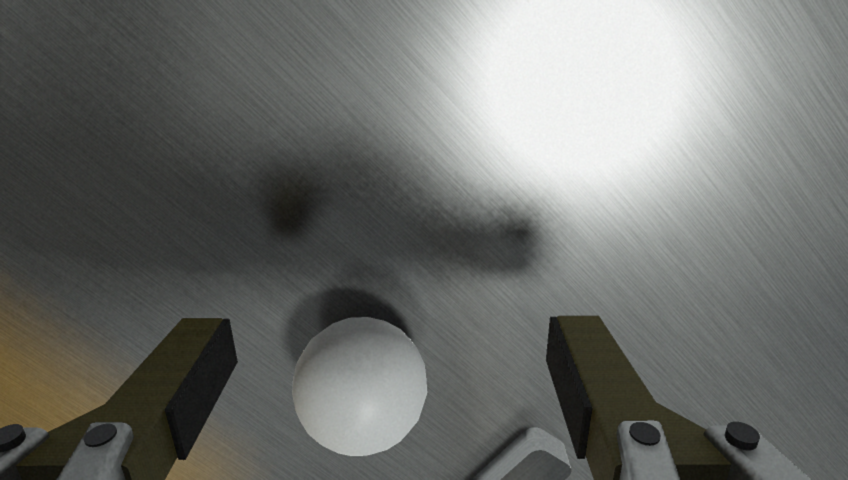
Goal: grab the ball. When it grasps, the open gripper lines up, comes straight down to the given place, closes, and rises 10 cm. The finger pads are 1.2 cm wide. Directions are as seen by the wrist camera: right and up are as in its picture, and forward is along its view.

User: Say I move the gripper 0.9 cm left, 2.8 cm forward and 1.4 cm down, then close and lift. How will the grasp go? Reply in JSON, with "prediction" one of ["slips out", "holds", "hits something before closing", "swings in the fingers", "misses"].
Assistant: {"prediction": "holds"}

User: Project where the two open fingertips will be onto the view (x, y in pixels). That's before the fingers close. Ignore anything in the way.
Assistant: (236, 370) and (492, 368)

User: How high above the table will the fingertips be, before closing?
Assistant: 1.6 cm
